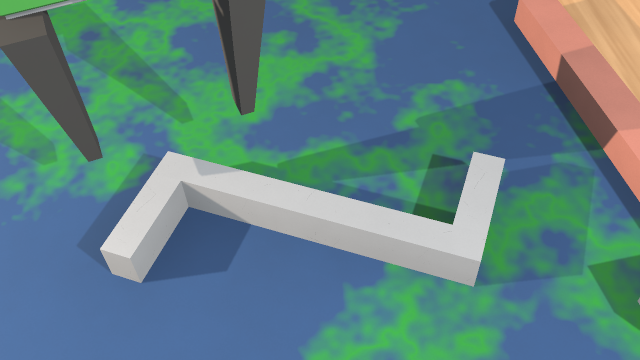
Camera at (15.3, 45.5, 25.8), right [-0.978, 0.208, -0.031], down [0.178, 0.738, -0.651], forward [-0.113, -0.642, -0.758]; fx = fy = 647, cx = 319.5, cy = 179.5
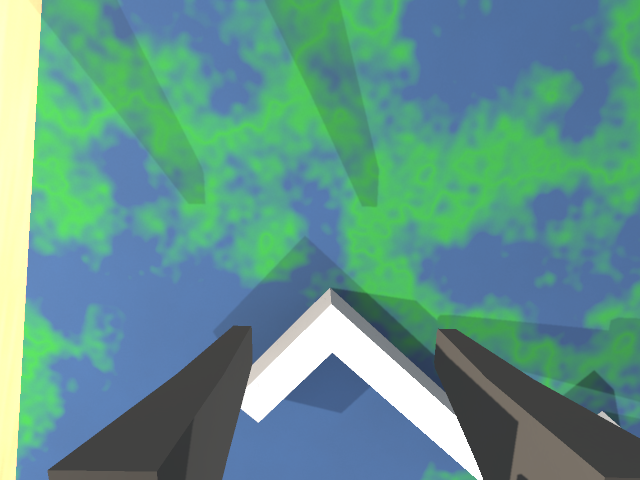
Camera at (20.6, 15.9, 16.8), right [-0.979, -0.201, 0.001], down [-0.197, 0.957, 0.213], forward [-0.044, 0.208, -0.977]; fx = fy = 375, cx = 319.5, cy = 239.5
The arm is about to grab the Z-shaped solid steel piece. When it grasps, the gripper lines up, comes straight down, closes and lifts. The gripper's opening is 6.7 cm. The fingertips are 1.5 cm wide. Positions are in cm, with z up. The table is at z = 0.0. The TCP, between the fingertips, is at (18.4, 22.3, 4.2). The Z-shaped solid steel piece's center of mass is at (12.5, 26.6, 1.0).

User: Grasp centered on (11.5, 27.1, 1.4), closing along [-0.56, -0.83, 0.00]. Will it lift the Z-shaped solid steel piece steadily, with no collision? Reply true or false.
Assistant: true
